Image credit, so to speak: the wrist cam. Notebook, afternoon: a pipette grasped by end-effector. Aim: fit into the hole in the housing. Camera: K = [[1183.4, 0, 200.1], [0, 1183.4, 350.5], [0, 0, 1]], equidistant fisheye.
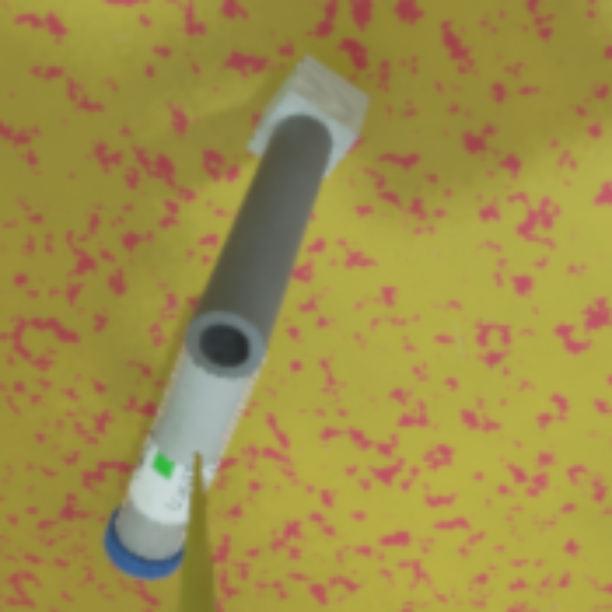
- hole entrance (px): [224, 345]
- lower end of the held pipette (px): [197, 455]
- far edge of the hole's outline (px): [217, 365]
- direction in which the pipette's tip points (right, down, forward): [0.00, -0.44, 0.90]
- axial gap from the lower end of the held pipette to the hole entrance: 30.0 mm
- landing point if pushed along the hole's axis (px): [239, 340]
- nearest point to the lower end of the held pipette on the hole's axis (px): [180, 460]

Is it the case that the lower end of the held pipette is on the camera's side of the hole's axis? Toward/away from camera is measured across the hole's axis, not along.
yes

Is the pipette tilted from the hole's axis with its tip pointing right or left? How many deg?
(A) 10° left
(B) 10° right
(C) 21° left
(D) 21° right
A

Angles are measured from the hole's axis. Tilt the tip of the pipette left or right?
Right

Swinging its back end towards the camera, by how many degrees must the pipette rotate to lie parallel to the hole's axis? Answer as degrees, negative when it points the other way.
-15
